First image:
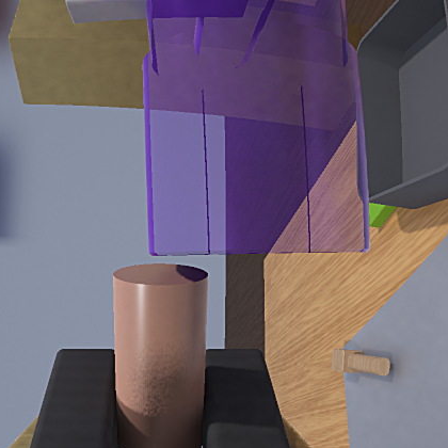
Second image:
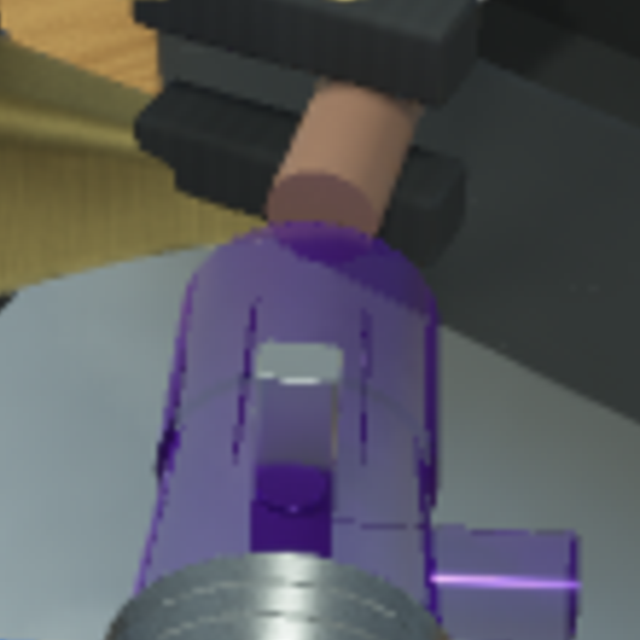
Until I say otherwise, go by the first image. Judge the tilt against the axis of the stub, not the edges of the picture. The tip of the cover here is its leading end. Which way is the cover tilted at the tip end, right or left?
Right
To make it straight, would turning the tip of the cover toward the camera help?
No
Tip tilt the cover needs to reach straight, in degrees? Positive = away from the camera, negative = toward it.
+11°
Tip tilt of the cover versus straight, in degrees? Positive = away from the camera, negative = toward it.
-11°
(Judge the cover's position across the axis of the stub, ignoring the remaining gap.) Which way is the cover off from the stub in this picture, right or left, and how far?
Right, 9 mm
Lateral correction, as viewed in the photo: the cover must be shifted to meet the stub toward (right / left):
Left
